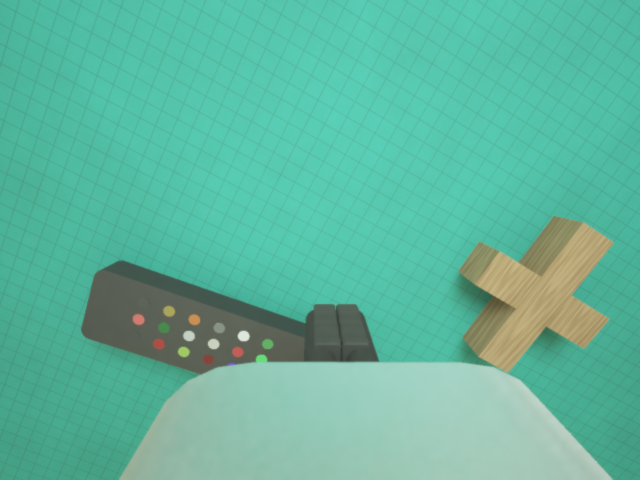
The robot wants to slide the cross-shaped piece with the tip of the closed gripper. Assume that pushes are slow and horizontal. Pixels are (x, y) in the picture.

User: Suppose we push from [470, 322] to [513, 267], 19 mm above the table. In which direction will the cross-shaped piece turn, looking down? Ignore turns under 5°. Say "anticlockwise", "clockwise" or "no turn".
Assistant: clockwise
